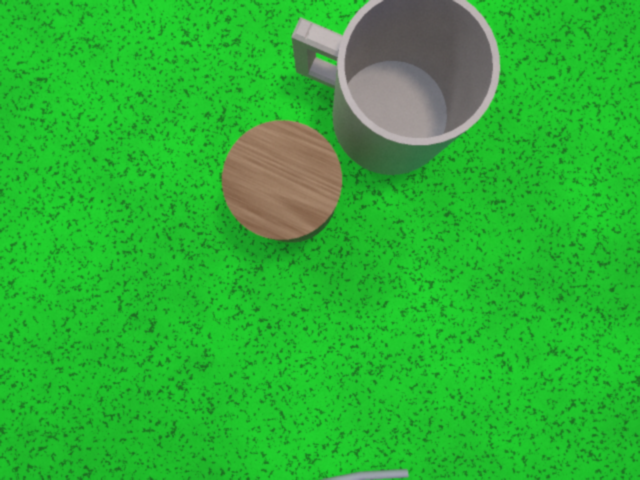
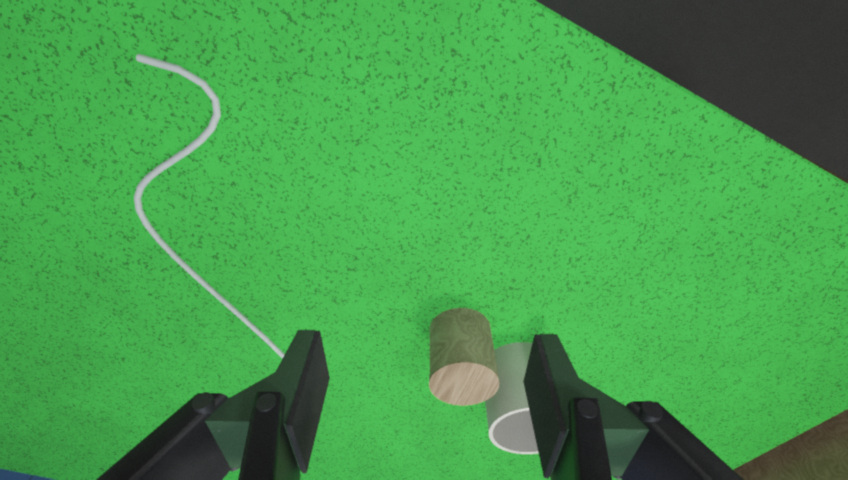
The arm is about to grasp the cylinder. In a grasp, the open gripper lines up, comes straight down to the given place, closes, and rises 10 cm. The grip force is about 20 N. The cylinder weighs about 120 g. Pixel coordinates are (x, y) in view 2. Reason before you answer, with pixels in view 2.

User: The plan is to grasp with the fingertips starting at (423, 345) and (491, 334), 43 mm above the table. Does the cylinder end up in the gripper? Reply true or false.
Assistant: Way in: clear.
The fingers overlap it by 23 mm from their tips.
They meet a corner or a slope.
That's too steep for friction to hold.
Answer: false
